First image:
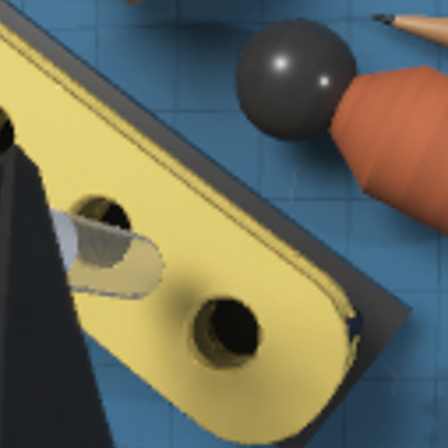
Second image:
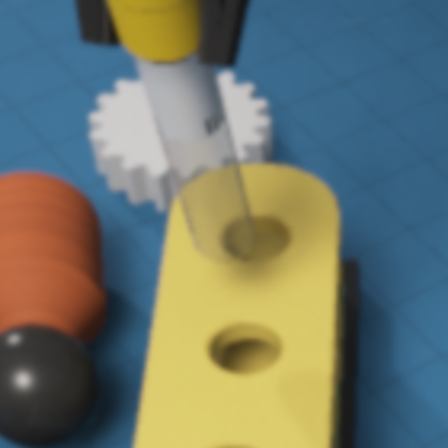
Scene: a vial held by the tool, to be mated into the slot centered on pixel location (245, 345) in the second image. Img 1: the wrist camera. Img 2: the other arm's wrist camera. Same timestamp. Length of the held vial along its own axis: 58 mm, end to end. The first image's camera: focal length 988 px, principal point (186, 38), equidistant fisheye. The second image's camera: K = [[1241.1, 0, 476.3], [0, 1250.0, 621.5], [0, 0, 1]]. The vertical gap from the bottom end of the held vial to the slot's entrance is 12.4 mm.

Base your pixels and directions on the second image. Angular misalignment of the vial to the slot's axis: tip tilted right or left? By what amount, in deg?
right, 5°
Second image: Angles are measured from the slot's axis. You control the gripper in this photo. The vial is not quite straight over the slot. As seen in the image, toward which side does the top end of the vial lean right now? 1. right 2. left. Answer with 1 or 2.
2
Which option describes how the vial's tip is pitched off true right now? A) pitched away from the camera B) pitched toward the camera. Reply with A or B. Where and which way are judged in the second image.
A
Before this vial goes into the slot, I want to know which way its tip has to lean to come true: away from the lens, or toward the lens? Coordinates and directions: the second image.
Toward the lens
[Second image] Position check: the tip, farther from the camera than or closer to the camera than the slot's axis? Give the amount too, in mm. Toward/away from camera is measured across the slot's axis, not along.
farther, 12.2 mm
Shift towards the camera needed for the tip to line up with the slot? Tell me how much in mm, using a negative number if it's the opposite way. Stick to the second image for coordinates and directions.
12.2
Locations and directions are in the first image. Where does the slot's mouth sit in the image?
(96, 233)
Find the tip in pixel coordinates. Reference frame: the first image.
(135, 267)
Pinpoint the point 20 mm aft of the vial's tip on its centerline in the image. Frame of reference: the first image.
(73, 253)
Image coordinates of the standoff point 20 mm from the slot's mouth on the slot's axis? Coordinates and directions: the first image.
(49, 237)
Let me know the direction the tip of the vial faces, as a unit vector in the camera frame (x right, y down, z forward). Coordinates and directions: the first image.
[0.38, 0.30, 0.87]
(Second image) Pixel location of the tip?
(225, 240)
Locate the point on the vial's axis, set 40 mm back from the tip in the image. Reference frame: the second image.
(171, 49)
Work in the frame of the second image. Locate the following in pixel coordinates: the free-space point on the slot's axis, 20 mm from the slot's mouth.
(232, 253)
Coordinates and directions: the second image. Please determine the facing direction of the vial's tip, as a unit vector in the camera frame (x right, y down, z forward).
[-0.01, 0.37, 0.93]
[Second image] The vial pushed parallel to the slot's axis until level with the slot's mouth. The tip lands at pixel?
(233, 296)
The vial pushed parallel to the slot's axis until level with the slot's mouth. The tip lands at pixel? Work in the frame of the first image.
(158, 262)
